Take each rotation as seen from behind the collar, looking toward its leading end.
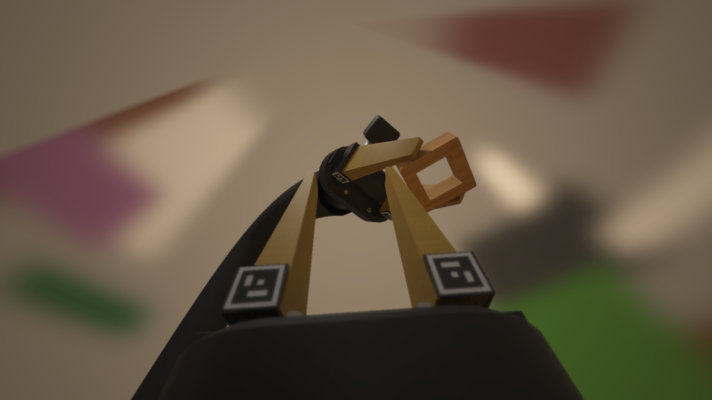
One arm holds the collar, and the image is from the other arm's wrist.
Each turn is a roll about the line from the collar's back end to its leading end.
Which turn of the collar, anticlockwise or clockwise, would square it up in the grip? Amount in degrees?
clockwise, 16.5°
